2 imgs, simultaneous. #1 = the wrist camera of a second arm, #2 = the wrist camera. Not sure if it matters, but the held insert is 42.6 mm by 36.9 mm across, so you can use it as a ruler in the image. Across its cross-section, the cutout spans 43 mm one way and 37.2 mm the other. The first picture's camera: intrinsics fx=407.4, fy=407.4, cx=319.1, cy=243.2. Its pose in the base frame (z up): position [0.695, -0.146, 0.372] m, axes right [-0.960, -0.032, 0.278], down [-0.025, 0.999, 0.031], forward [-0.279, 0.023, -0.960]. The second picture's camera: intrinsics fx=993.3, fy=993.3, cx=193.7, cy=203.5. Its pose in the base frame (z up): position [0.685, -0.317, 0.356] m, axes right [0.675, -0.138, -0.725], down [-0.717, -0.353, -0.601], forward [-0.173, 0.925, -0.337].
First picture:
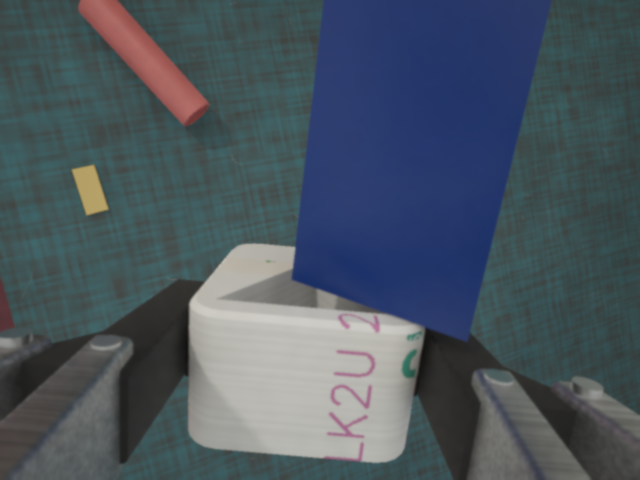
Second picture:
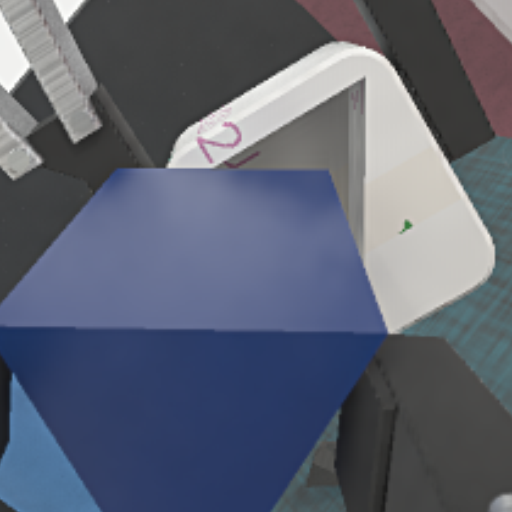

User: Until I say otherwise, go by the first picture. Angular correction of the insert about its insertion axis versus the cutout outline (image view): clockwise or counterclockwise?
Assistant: counterclockwise
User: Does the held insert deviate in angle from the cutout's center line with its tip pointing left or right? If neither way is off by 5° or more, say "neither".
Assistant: neither
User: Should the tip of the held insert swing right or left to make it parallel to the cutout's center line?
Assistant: Right
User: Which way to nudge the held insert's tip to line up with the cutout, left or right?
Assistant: Left
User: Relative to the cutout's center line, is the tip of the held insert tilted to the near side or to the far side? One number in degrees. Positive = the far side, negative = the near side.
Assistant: 1
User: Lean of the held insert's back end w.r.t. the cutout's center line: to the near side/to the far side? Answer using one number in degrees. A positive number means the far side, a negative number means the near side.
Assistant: -1
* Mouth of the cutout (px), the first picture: [314, 287]
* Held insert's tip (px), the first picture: [390, 292]
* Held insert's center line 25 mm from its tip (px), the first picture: [409, 192]
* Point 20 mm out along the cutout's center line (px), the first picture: [322, 208]
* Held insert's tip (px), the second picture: [222, 228]
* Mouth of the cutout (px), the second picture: [303, 184]
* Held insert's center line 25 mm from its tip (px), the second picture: [216, 260]
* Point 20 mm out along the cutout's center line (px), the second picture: [311, 204]
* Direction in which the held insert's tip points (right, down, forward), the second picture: [0.07, -0.20, 0.98]
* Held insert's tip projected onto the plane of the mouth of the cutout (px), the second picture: [222, 227]
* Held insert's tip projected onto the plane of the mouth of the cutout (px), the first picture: [390, 296]
